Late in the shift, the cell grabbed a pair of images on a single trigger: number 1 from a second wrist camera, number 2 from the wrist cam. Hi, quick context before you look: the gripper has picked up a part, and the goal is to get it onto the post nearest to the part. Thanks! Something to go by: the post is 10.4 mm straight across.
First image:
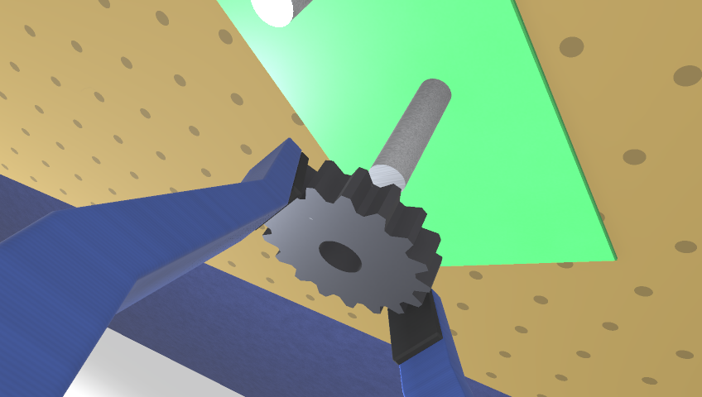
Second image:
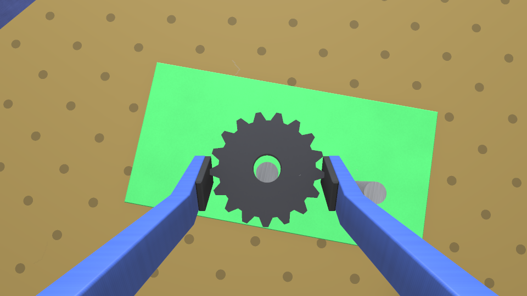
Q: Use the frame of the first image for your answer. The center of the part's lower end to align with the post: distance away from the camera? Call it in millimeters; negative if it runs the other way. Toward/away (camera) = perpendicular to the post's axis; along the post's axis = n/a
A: -1.2
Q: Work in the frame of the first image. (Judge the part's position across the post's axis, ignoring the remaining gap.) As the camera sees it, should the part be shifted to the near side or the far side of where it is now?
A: the near side
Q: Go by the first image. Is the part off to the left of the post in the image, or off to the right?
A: It's off to the left.
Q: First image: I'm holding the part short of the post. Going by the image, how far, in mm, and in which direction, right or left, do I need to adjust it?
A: 0.6 mm, right
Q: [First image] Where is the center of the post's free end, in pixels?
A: [386, 179]
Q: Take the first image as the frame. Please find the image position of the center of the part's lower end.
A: [355, 229]
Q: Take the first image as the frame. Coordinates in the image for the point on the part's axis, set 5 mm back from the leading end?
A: [346, 245]
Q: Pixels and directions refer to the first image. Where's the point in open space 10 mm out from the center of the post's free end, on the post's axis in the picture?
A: [371, 206]
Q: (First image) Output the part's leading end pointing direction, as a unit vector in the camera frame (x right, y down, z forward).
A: [0.41, -0.68, 0.60]
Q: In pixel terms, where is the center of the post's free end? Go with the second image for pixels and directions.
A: [267, 173]
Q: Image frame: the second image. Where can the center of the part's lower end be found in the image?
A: [267, 168]
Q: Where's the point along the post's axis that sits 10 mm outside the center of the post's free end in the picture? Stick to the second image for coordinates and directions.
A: [267, 172]
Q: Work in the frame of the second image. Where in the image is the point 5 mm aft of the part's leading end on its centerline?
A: [267, 168]
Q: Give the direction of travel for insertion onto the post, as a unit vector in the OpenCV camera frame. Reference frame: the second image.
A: [0.00, 0.11, 0.99]
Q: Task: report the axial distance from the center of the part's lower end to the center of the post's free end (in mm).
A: 17.6
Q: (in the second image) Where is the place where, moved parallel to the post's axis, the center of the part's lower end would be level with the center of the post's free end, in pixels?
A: [267, 170]
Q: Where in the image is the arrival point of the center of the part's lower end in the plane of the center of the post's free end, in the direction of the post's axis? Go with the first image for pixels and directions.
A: [383, 181]
